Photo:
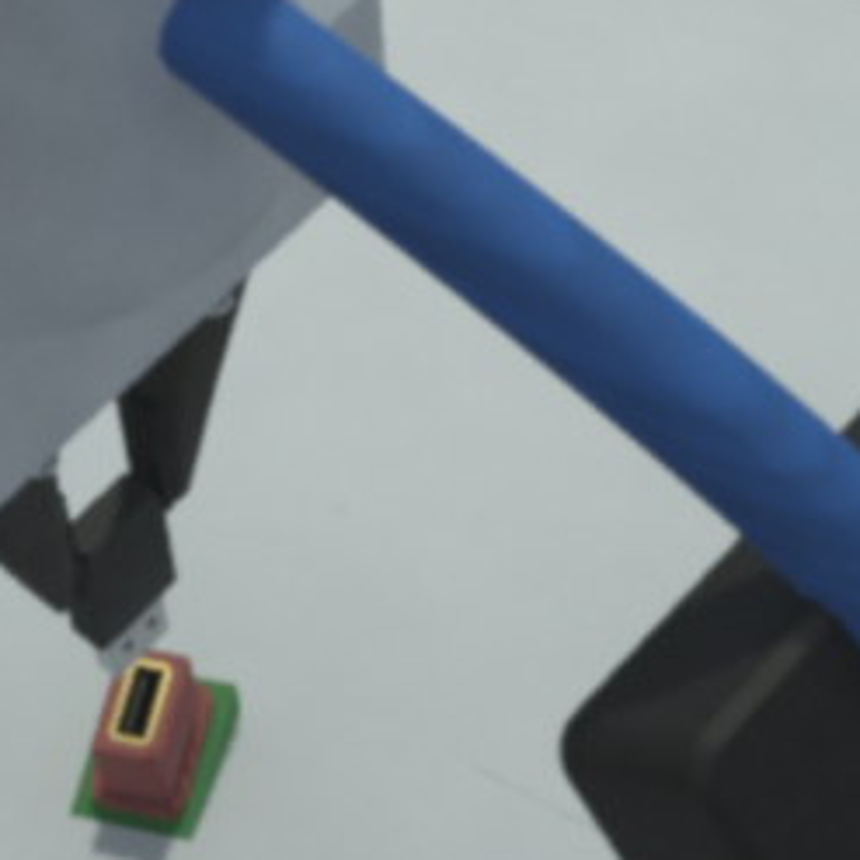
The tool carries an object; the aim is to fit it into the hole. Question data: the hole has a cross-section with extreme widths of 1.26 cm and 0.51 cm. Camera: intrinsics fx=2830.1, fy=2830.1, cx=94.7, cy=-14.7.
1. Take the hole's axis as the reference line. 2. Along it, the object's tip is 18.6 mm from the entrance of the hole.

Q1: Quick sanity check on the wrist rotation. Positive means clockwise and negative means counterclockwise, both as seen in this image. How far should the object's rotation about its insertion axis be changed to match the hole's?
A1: -27°
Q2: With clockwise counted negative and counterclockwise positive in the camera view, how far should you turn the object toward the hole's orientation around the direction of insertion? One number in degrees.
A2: +27°
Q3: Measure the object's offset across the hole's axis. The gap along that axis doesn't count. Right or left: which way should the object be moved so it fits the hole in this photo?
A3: left
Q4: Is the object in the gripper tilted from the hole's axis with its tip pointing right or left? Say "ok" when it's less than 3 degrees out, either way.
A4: ok
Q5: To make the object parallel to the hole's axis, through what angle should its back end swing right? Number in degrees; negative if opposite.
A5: -2
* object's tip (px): (133, 646)
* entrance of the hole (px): (140, 701)
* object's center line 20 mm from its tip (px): (119, 574)
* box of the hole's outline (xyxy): [114, 663, 166, 740]
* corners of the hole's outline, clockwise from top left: (135, 663), (166, 669), (144, 740), (114, 734)
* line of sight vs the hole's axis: 29 degrees
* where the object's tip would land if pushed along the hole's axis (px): (149, 703)
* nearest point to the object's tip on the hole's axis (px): (124, 644)
